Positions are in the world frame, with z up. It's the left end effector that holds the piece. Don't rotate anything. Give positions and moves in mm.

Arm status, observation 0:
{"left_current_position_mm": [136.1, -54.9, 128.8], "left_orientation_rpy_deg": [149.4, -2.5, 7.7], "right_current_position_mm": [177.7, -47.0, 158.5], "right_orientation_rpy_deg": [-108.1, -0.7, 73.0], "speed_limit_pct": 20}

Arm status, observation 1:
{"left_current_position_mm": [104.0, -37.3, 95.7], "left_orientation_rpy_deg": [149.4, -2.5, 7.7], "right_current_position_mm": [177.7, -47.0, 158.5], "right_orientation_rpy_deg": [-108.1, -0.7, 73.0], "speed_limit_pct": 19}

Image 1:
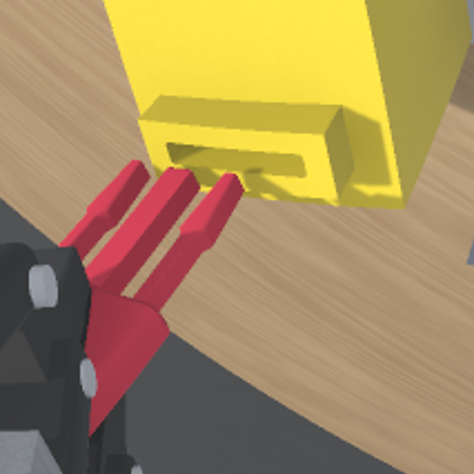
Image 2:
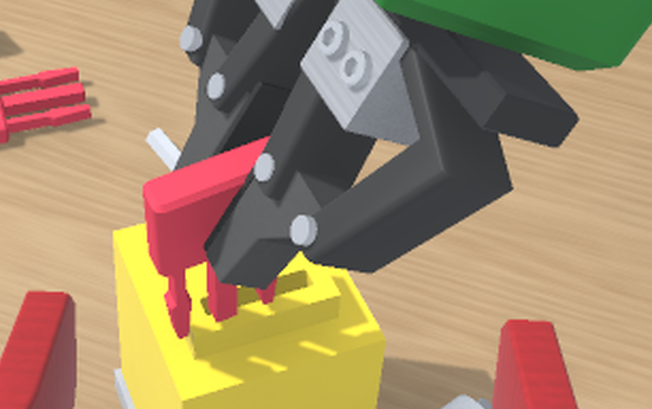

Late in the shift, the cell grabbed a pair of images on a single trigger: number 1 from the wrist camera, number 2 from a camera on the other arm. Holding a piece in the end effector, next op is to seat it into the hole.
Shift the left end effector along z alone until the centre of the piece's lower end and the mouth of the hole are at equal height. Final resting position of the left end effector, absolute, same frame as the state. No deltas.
[104.0, -37.3, 94.5]
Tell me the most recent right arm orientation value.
[-108.1, -0.7, 73.0]
